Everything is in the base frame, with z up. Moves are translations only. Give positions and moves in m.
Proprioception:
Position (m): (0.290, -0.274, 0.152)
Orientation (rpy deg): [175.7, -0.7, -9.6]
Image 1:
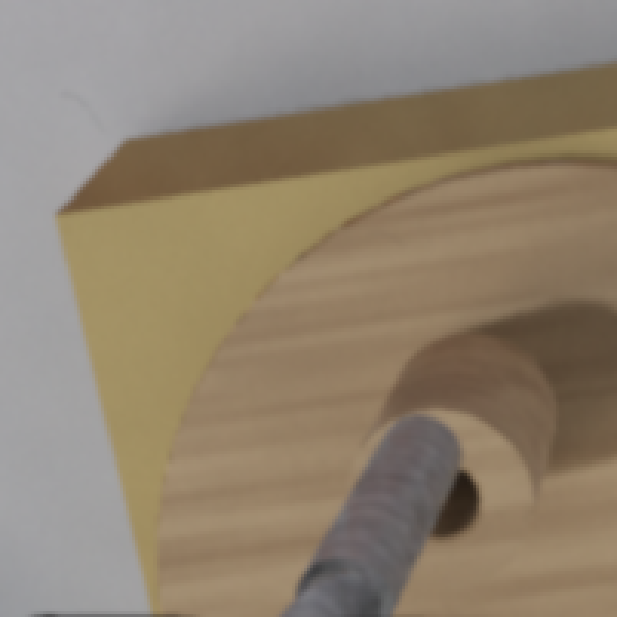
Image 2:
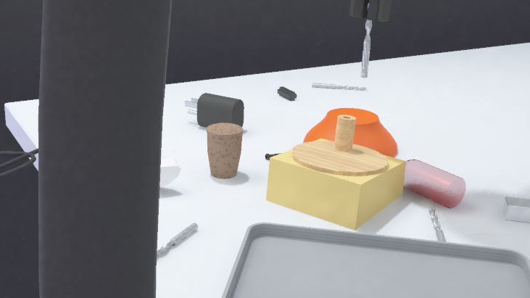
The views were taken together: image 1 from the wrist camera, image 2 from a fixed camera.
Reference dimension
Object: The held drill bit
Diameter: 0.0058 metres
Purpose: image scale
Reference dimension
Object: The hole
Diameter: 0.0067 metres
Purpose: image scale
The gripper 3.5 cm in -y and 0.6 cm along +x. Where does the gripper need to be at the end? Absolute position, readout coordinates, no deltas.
(0.296, -0.309, 0.152)
